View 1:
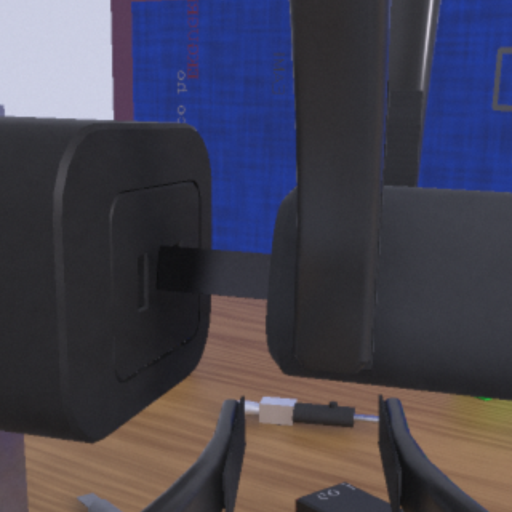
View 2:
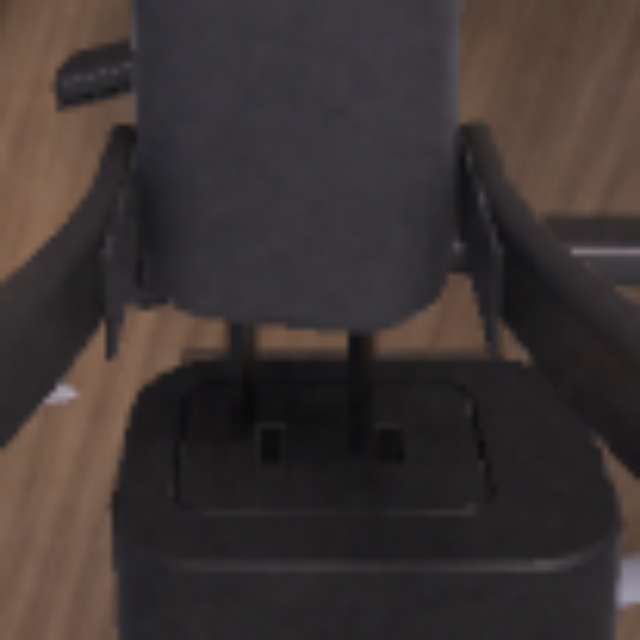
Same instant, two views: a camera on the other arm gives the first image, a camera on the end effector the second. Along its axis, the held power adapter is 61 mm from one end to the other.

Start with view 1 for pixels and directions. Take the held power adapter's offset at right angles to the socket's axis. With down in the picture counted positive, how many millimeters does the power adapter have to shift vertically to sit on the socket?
1 mm
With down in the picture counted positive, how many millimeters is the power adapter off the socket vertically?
-1 mm
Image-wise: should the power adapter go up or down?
Down
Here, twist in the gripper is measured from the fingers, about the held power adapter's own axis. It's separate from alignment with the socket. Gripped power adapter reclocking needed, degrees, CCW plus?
+13°
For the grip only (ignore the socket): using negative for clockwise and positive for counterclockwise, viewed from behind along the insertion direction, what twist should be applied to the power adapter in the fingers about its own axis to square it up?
13°
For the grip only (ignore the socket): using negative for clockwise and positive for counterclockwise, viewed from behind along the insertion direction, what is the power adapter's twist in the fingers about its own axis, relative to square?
-13°
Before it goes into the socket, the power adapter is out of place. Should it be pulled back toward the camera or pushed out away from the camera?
Pulled back
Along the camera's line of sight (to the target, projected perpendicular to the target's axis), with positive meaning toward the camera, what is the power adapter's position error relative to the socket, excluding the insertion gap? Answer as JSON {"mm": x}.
{"mm": -3}
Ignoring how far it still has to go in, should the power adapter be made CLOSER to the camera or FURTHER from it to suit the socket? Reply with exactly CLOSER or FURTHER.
CLOSER
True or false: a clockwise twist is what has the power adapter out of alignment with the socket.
True
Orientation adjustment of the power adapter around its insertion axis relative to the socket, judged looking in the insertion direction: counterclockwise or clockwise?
counterclockwise
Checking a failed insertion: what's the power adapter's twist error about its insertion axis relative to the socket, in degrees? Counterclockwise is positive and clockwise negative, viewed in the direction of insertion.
-13°
